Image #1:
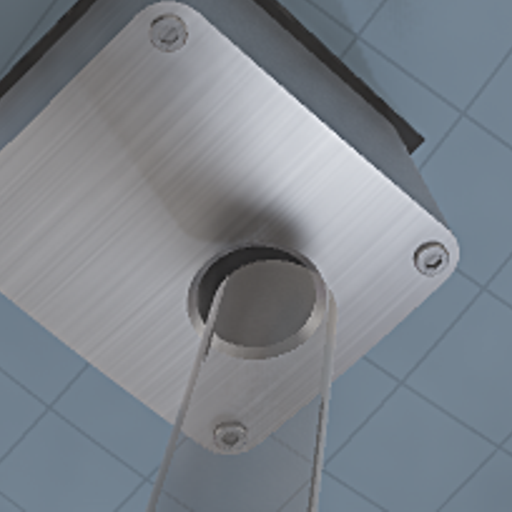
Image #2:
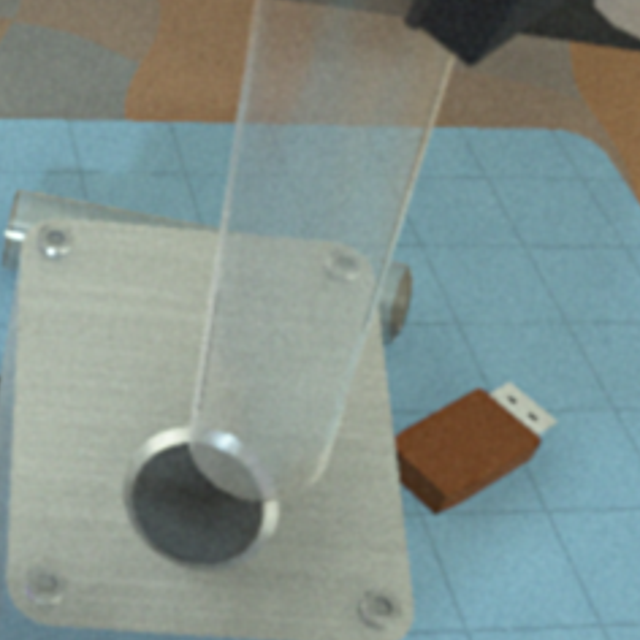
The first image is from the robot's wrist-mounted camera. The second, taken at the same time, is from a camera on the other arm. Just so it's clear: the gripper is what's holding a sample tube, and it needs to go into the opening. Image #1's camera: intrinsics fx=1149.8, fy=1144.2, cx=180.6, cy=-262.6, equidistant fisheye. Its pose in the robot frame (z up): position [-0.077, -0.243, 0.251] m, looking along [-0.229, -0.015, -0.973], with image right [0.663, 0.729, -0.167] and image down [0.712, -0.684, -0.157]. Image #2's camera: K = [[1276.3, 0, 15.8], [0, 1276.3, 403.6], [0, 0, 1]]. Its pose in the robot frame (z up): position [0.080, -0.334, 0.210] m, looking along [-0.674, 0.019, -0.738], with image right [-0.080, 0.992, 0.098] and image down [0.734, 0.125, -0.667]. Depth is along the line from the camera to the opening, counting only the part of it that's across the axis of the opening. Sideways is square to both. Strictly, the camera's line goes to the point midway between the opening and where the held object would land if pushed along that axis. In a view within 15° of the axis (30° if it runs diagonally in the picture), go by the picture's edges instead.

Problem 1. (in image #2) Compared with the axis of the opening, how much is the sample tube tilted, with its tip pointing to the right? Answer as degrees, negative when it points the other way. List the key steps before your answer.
Tip at (257, 446)
50 mm back along its center line: (316, 193)
If it were straight, that would be at (376, 236)
The difference has a component of 74.5 px to the left
At about 9.29 px/mm, that's 74.5 / 9.29 = 8.0 mm
Its back end leans asin(8.0 / 50) = 9° that way, so its tip points to the right
Answer: +9
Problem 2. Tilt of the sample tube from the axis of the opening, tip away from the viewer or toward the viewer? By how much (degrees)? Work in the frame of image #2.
3° toward
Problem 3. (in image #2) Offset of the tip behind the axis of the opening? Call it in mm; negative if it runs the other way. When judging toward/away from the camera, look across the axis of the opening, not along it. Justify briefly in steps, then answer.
Image #2: tip at (257, 446), opening at (200, 497)
Image #1: tip at (275, 310), opening at (257, 302)
Let g be the gap along the axis, d the offset away from image #2's camera, and s the offset to the right in image #2
s ≈ 3.6 mm
In image #2 it looks 10.2 mm out along the axis: 0.47 g + 0.88 d - 0.02 s = 10.2
In image #1 it looks 1.8 mm out along the axis: 0.48 g - 0.86 d - 0.18 s = 1.8
Solving: g = 13.3 mm, d = 4.6 mm
Answer: +4.6
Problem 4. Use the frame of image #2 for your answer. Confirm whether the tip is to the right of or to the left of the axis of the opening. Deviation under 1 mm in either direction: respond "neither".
right
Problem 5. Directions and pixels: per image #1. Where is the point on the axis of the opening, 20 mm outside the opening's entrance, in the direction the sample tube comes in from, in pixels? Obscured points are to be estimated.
(264, 361)
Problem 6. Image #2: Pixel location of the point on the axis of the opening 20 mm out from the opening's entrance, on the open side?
(232, 436)
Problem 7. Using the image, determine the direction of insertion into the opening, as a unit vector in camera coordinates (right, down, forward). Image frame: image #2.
[-0.09, 0.48, 0.87]
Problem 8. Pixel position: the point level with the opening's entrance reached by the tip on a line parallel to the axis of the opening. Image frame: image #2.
(235, 485)
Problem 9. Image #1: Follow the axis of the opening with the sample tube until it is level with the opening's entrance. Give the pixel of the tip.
(269, 274)
